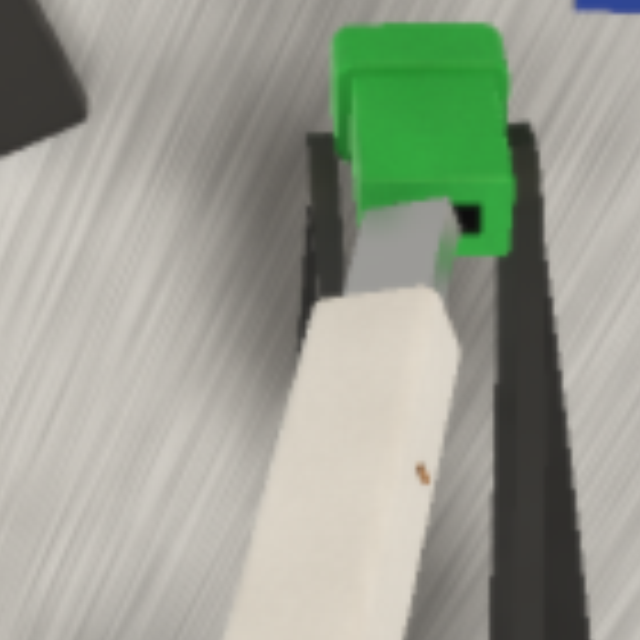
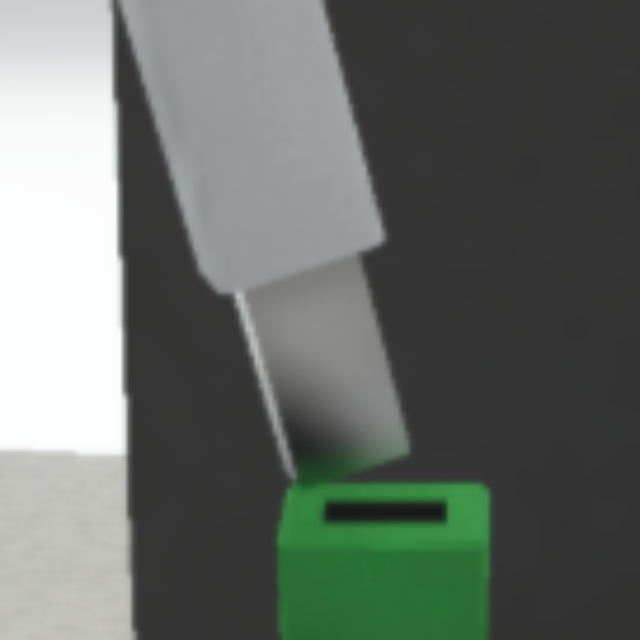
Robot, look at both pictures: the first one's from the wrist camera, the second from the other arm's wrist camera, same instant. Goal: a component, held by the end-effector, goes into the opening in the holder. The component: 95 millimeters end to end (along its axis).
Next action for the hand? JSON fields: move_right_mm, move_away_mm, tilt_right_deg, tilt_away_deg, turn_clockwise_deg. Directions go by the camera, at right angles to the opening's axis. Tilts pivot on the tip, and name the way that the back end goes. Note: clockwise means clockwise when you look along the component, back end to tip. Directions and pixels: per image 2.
{"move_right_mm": 2.4, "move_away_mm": -2.5, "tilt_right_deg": 13, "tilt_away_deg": 0, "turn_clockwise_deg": 20}
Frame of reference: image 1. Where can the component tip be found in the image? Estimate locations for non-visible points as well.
(412, 217)
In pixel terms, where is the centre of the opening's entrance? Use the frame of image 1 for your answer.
(437, 220)
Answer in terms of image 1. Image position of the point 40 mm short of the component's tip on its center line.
(337, 539)
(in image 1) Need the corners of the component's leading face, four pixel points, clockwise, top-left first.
(367, 208), (447, 197), (458, 226), (379, 237)
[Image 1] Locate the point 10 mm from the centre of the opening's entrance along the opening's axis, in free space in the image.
(446, 290)
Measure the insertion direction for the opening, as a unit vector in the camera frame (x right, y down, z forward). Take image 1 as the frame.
[0.02, -0.81, 0.58]
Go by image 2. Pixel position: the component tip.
(349, 464)
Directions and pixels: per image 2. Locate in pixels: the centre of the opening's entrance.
(384, 511)
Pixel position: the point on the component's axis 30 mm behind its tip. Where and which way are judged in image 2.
(232, 48)
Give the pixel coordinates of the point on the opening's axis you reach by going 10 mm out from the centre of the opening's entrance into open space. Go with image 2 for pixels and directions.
(381, 375)
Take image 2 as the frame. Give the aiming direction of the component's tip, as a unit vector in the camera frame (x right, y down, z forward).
[0.25, 0.83, 0.50]
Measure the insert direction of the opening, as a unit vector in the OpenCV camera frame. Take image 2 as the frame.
[0.03, 0.85, 0.52]
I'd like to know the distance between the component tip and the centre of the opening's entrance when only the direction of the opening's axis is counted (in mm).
2 mm
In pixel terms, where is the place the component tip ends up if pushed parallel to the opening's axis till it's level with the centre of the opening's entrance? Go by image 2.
(350, 496)
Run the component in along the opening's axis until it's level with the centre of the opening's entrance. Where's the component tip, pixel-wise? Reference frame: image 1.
(410, 200)
